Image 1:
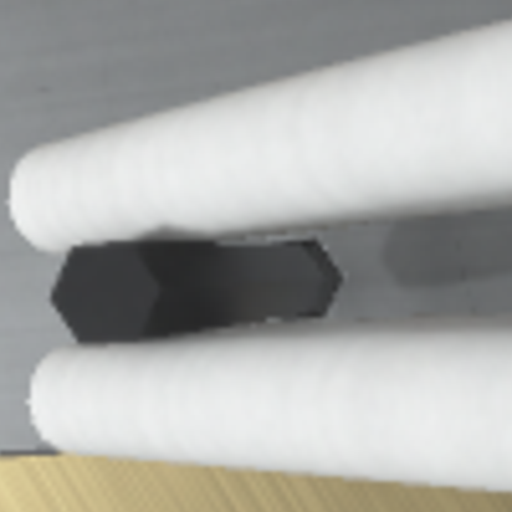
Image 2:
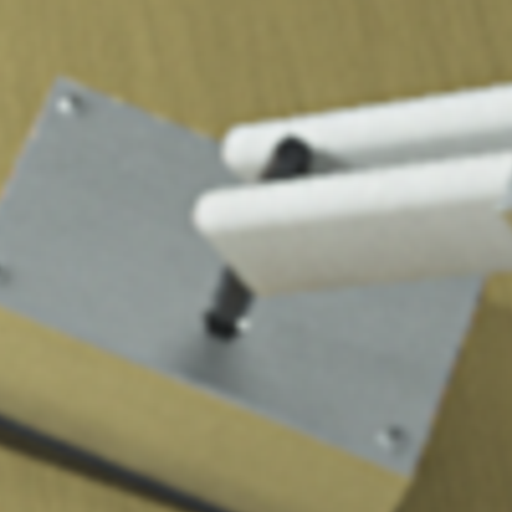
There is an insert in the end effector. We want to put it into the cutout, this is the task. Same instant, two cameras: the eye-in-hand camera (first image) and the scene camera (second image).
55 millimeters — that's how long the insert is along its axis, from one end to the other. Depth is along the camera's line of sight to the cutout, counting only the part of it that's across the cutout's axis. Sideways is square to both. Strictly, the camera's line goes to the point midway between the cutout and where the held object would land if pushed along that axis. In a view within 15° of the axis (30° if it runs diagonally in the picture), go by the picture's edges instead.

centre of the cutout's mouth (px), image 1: (299, 280)
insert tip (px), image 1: (285, 281)
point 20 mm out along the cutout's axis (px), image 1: (251, 284)
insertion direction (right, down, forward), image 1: [0.38, -0.14, 0.92]
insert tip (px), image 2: (229, 307)
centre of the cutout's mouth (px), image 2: (224, 322)
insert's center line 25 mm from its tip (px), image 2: (257, 238)
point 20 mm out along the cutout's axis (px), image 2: (245, 268)
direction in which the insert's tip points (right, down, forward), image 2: [-0.09, 0.47, 0.88]
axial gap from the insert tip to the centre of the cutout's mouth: 5.6 mm
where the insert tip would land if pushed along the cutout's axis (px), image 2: (223, 321)
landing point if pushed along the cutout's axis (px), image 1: (297, 280)

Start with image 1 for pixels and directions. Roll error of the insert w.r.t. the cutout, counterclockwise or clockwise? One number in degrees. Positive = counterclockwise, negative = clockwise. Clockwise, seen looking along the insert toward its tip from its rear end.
0

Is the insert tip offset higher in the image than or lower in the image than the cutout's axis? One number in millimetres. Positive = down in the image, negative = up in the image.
0.0
